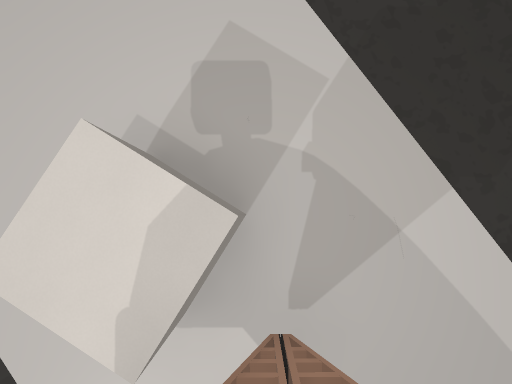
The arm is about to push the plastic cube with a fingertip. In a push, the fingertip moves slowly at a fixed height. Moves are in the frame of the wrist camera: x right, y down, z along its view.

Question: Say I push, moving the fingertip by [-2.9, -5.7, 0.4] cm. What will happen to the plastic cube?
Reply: It slides, and turns counterclockwise by about 25° (seen from above).

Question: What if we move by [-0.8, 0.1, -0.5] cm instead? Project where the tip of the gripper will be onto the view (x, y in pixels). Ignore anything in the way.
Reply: [264, 351]
